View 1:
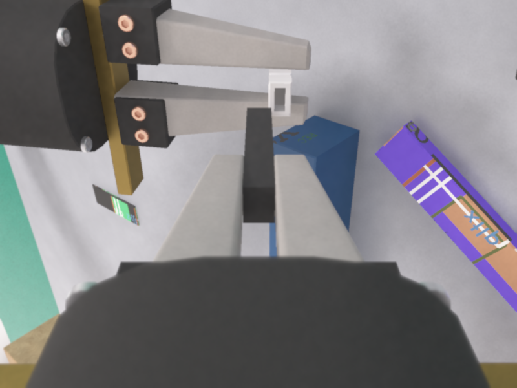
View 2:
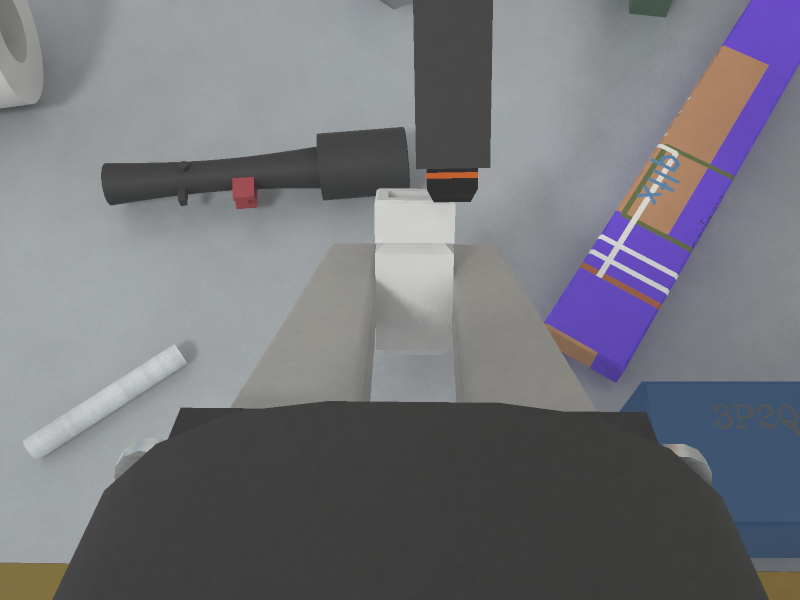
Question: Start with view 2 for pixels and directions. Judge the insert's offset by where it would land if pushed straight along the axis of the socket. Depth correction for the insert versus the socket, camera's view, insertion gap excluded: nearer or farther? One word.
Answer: farther
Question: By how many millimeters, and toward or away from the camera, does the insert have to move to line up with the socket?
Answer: 6.0 mm away from the camera.
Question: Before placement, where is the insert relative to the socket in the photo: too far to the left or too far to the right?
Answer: It's too far to the right.
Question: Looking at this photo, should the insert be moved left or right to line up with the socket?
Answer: It should be moved left.
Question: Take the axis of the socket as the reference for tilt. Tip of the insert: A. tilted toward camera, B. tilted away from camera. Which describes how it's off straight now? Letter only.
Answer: A
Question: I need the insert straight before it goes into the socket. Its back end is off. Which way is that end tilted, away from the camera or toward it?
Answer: Away from the camera.
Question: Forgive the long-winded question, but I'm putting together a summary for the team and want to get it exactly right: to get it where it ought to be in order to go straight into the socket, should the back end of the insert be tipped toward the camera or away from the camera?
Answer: Toward
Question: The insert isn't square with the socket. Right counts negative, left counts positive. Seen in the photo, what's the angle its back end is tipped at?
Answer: 2°
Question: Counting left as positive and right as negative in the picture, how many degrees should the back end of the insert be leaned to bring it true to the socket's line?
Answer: -2°
